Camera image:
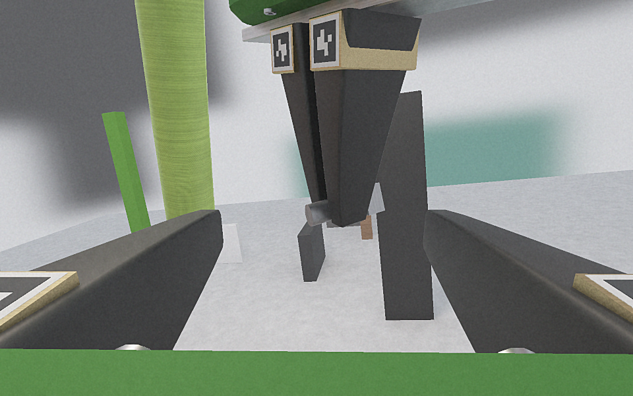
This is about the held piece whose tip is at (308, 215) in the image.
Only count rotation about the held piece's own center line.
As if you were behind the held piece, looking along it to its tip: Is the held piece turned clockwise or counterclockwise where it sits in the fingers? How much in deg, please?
clockwise, 19 degrees
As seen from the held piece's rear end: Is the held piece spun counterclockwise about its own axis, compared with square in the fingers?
no
